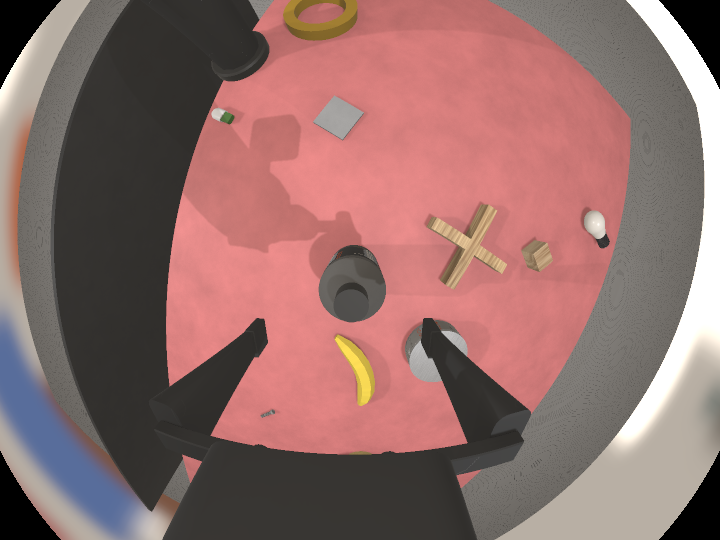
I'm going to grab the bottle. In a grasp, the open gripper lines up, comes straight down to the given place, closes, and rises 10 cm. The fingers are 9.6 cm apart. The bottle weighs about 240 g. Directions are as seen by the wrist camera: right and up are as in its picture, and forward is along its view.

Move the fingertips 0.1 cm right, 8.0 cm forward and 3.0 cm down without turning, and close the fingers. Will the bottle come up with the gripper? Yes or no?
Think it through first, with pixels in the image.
Open fingertips: (299, 342) and (401, 341)
Their height above the table: 11.1 cm
Way in: clear.
Between the pads: nothing. They close 2.4 cm to the side of it.
Answer: No
